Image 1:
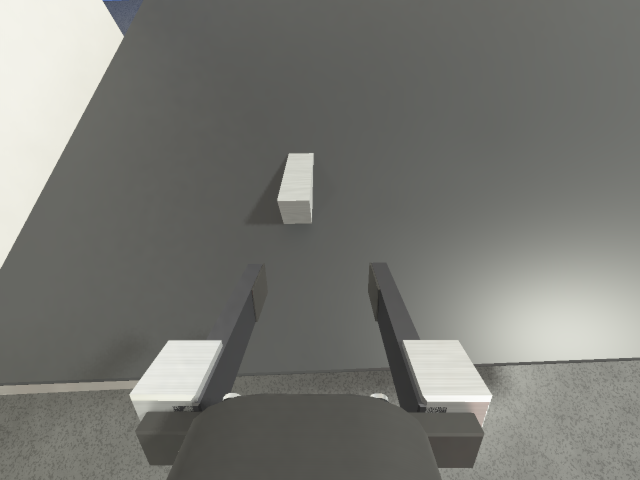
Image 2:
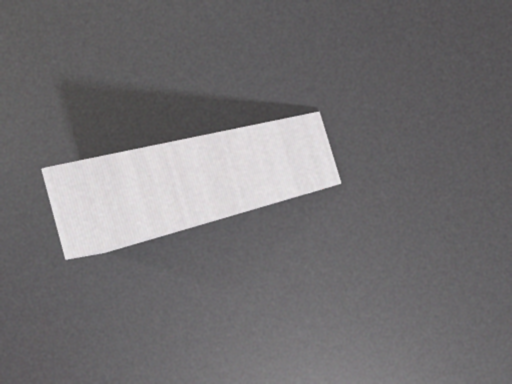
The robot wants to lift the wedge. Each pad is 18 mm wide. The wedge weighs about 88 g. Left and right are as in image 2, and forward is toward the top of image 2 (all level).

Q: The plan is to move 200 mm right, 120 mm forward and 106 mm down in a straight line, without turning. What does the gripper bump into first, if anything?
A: Nothing
